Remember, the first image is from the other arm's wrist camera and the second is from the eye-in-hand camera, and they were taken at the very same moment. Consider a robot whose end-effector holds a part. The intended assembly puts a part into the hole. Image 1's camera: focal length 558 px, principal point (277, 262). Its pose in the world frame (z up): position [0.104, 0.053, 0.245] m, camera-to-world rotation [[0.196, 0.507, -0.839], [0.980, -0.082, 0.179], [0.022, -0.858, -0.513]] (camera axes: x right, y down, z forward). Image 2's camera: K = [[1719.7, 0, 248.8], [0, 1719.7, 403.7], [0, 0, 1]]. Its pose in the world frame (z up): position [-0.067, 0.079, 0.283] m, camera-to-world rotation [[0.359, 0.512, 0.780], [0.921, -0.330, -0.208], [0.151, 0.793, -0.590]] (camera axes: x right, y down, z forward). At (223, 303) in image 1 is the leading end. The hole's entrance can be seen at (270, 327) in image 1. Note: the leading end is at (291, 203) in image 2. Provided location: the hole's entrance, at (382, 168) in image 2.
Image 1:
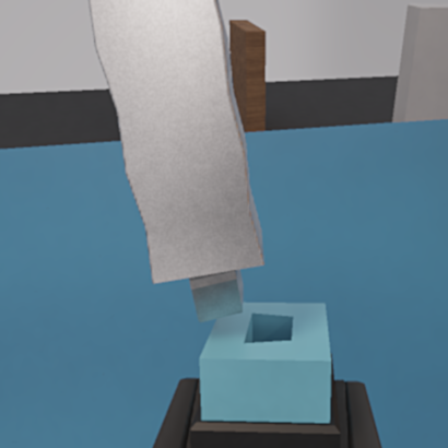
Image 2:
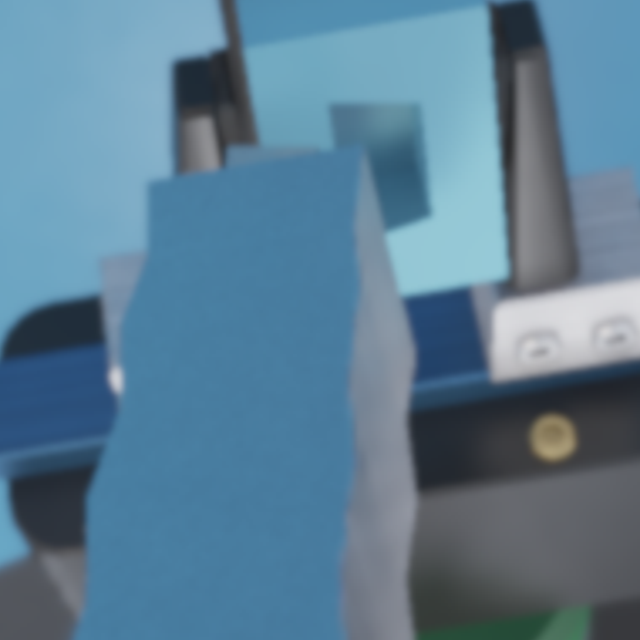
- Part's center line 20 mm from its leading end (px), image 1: (198, 181)
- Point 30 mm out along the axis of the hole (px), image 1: (269, 136)
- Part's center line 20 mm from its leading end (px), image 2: (277, 375)
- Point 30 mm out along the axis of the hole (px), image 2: (444, 397)
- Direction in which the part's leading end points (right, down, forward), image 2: [0.07, -0.68, 0.73]
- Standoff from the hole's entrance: 3.7 mm
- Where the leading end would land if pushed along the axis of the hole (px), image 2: (286, 179)
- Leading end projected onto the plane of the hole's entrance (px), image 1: (223, 325)

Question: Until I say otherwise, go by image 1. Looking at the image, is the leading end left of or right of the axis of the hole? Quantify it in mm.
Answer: 7.5 mm left

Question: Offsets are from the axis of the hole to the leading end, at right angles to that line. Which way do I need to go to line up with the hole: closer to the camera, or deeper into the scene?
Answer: Closer to the camera.

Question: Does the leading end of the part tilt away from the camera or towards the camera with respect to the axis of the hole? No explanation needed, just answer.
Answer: Away

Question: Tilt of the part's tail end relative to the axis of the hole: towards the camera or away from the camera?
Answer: Towards

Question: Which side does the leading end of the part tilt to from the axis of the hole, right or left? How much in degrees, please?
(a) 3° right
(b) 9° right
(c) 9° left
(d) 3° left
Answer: b

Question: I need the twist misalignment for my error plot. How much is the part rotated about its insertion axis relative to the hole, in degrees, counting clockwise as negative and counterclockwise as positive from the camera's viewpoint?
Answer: 5°

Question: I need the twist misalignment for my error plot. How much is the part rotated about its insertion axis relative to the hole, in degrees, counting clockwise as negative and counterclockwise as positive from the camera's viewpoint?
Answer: 5°
